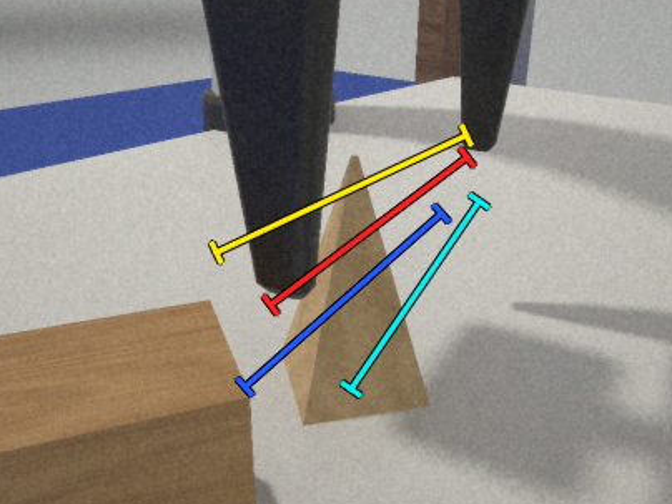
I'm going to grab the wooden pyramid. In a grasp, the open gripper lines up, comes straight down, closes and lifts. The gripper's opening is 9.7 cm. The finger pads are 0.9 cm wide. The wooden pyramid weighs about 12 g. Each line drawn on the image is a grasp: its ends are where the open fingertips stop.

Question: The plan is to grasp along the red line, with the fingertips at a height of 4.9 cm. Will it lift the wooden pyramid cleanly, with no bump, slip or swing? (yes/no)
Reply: no
